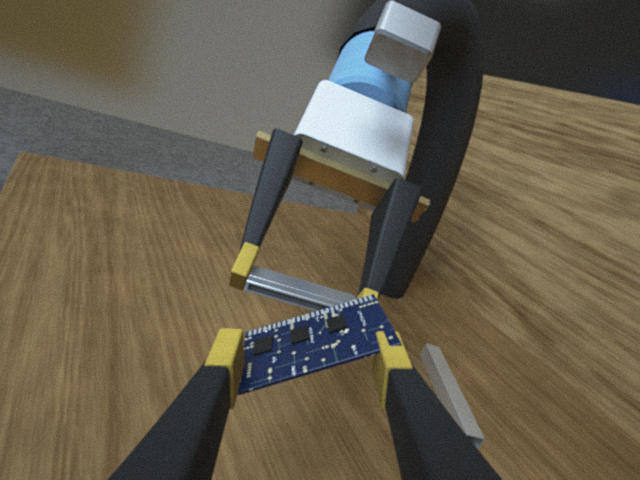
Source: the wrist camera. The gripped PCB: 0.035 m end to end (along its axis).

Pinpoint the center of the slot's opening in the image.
(303, 302)

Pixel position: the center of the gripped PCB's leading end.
(310, 314)

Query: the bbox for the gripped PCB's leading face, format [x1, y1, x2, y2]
[247, 294, 372, 334]

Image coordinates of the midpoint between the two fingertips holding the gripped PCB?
(309, 350)

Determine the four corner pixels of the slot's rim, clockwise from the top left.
(248, 283), (357, 315), (355, 321), (247, 289)

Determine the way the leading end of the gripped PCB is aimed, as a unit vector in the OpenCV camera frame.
[-0.11, -0.30, 0.95]

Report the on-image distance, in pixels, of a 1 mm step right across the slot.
2.1

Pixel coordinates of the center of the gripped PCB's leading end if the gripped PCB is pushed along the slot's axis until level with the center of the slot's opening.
(309, 286)

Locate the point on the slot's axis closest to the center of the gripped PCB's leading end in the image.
(303, 332)

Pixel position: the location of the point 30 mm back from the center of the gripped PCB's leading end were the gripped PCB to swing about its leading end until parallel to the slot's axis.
(312, 354)

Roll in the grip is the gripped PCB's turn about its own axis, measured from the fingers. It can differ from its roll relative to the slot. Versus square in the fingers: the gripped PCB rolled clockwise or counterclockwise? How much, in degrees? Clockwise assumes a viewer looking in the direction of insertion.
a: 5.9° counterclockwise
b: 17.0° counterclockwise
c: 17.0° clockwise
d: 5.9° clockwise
b

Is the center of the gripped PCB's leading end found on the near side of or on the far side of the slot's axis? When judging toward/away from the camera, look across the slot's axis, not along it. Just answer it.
Near side

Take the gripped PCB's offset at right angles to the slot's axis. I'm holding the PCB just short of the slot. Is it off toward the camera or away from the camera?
It's off toward the camera.

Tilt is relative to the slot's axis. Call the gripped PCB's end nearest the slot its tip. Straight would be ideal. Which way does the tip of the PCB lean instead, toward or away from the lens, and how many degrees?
Toward the lens, 3.2°

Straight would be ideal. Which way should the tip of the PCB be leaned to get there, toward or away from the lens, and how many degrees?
Away from the lens, 3.2°

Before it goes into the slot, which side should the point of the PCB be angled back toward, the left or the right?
It should be angled back toward the right.

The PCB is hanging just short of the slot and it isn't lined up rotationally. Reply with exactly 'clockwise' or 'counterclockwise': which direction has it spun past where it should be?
counterclockwise
